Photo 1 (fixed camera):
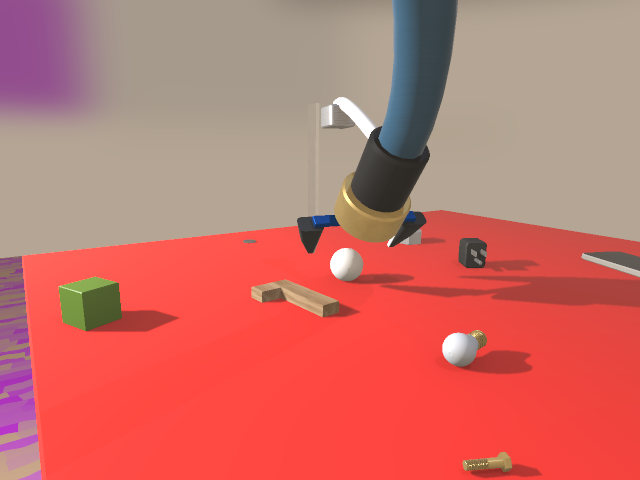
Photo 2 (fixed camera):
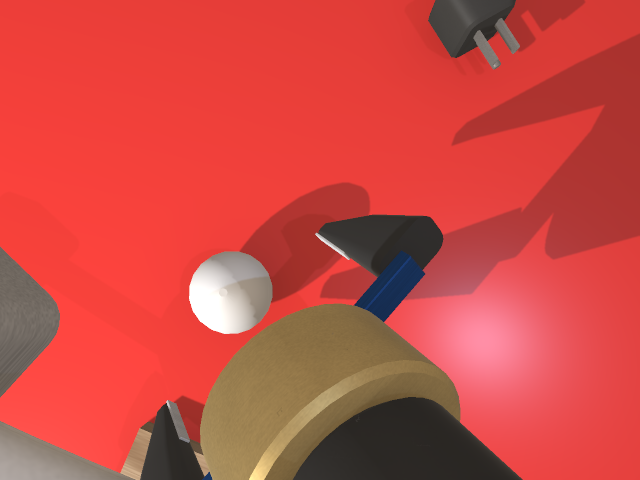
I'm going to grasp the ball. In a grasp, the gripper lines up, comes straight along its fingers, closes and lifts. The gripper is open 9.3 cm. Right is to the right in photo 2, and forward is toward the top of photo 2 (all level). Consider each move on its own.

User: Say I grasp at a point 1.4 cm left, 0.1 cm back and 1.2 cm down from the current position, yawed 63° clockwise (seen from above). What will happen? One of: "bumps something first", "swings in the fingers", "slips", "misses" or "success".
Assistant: slips

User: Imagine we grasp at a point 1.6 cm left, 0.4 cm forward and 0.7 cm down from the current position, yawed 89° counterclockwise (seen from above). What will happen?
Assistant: It slips out of the fingers as they lift.

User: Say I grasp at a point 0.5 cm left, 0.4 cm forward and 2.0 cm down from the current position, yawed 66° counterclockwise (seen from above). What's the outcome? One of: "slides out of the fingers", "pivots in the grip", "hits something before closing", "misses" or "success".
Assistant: success
